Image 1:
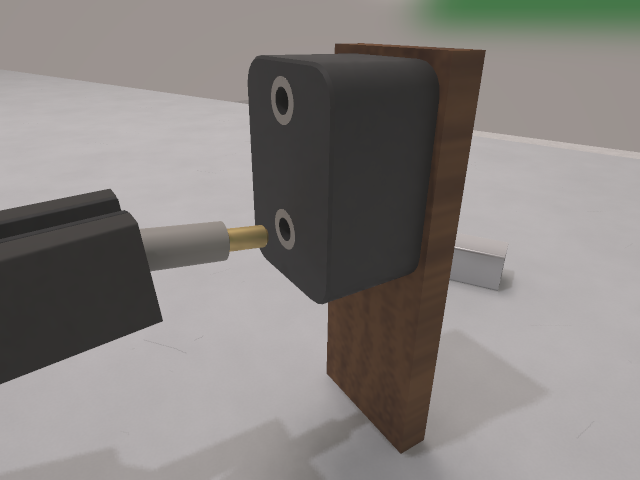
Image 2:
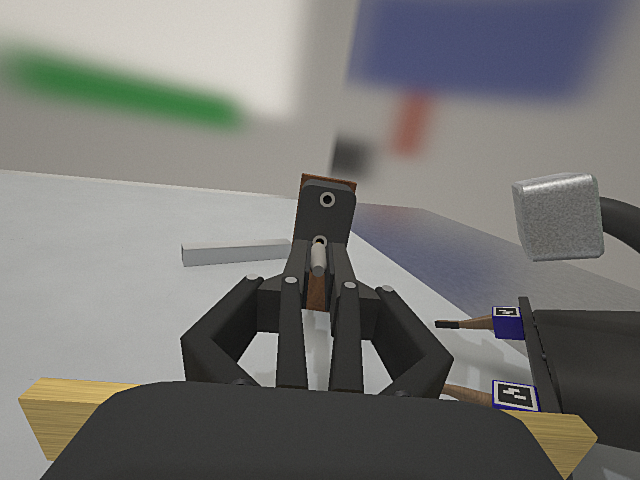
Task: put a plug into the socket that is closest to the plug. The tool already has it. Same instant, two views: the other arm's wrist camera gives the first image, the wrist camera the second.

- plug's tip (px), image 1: (265, 235)
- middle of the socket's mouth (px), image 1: (284, 229)
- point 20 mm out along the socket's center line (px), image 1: (207, 247)
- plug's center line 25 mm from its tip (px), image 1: (160, 248)
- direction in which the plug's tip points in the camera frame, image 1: [0.84, -0.11, 0.52]
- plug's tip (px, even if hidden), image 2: (318, 245)
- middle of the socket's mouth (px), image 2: (319, 242)
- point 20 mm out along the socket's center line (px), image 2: (319, 252)
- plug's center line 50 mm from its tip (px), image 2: (318, 269)
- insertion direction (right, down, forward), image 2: [0.00, -0.33, 0.94]
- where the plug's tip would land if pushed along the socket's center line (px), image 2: (318, 243)
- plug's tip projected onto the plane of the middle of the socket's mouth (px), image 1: (283, 231)
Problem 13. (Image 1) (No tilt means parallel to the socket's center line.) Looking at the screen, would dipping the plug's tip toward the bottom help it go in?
No
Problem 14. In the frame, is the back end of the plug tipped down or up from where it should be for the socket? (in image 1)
up
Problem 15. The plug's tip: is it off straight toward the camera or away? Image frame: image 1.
Away, by 2°.
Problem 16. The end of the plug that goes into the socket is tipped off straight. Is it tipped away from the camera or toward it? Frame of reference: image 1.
away
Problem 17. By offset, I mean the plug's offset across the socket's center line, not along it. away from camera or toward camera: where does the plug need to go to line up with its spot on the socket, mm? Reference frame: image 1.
toward camera, 1 mm
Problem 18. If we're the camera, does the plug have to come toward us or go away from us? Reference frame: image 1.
toward us
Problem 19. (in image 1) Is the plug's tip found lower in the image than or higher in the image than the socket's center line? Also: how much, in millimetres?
0 mm
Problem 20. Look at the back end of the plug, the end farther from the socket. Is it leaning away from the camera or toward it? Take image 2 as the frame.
Toward it
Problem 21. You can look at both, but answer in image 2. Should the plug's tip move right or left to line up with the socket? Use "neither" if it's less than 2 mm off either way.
neither
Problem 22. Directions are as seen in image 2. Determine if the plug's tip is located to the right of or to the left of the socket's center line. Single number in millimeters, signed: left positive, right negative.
1
